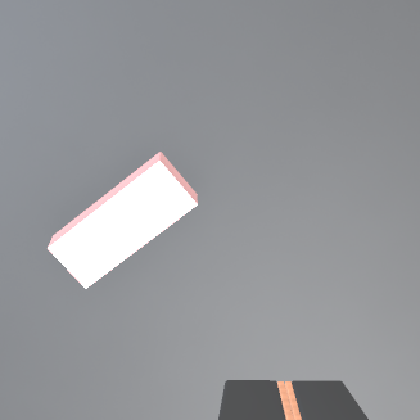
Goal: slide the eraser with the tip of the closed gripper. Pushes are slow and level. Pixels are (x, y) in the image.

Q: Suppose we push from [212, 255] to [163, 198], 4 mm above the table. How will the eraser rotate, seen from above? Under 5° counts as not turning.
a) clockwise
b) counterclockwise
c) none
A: b
